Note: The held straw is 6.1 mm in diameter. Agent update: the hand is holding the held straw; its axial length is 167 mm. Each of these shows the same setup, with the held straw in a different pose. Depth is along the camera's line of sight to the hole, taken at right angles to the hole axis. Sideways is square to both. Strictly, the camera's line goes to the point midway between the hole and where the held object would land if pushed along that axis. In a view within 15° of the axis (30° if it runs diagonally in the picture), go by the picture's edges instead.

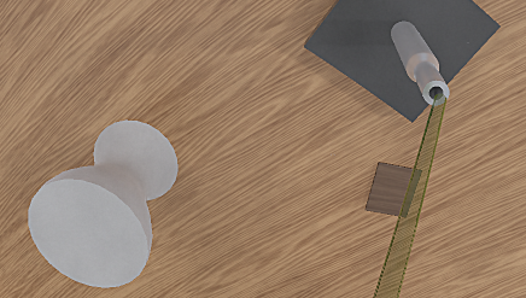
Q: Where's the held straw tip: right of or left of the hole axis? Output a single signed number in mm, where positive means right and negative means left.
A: +0.4
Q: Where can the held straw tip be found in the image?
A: (440, 99)
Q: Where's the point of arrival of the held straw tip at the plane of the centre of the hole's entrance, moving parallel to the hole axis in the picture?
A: (439, 97)

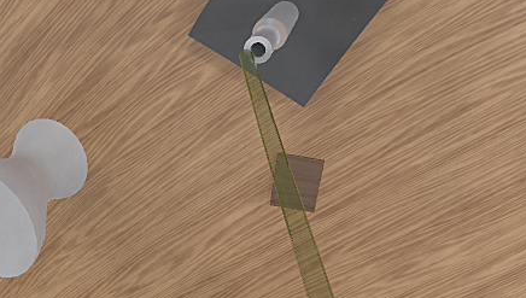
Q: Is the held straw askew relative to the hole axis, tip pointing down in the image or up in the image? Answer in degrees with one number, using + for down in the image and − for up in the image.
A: -13
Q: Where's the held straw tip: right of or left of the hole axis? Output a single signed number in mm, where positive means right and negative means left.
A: -5.2
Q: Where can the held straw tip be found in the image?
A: (245, 55)
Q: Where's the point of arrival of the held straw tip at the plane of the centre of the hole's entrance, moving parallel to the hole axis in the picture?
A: (246, 54)

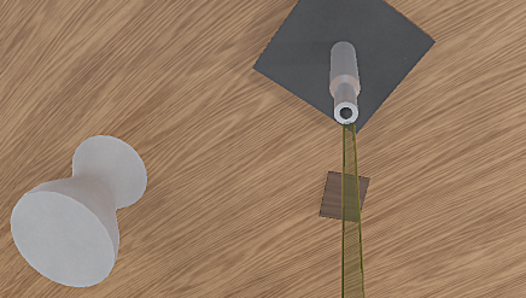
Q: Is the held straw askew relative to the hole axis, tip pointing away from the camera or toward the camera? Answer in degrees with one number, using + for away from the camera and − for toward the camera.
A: +5
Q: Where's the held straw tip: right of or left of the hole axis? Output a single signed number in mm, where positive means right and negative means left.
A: +1.1
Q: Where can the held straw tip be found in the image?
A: (348, 127)
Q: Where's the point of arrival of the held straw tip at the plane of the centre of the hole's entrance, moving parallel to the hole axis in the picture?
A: (348, 111)

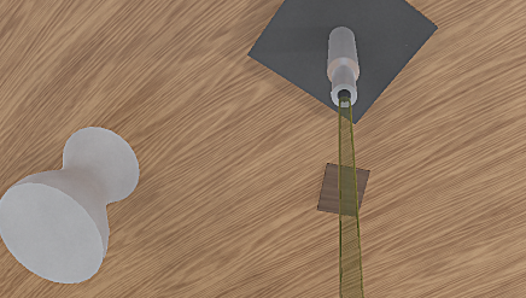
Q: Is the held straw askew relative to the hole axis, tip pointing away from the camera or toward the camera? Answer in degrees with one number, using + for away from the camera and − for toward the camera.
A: 0
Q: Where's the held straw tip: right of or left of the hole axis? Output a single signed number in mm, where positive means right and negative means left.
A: 0.0
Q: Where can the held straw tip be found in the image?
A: (344, 102)
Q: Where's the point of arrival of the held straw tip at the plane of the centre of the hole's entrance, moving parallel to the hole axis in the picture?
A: (344, 95)

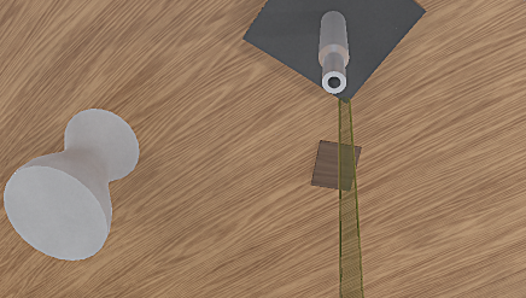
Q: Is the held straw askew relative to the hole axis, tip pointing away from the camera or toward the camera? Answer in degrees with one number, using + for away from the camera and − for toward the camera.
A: +4
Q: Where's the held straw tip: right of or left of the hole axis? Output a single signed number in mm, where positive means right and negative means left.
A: +4.7
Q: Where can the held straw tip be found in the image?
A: (344, 102)
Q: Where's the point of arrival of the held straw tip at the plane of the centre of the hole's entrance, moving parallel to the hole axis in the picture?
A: (343, 80)

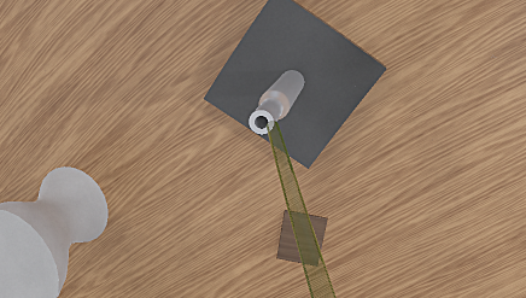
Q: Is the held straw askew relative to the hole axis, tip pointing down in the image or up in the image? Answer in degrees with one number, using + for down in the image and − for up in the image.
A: -5
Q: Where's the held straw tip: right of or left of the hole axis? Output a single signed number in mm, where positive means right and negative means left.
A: +7.4
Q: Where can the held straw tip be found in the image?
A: (272, 126)
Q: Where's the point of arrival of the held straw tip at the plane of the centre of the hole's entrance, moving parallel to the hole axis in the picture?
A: (275, 121)

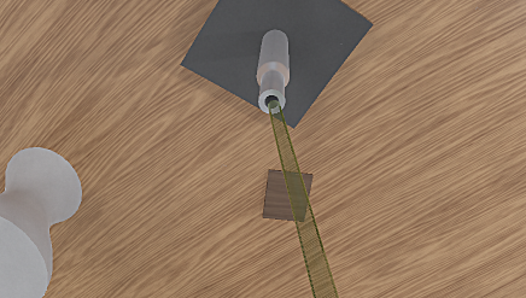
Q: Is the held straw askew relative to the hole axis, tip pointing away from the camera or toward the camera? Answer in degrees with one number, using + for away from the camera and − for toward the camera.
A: +1
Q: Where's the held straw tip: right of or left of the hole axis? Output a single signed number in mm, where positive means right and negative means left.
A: +1.2
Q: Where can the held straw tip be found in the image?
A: (274, 106)
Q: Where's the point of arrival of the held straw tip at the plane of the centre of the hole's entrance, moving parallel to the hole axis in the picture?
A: (274, 104)

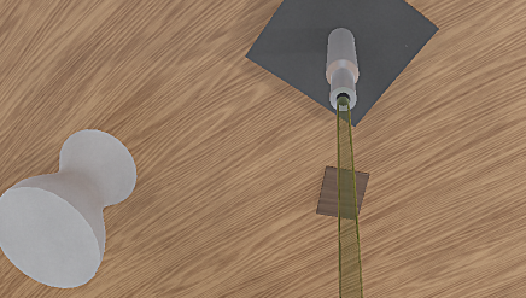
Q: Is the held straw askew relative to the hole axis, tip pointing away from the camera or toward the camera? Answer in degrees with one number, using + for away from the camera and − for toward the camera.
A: 0
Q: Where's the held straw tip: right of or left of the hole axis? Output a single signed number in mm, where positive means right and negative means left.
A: -0.2
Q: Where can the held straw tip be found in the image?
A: (342, 102)
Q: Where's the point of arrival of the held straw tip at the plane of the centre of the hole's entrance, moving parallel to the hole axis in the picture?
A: (342, 99)
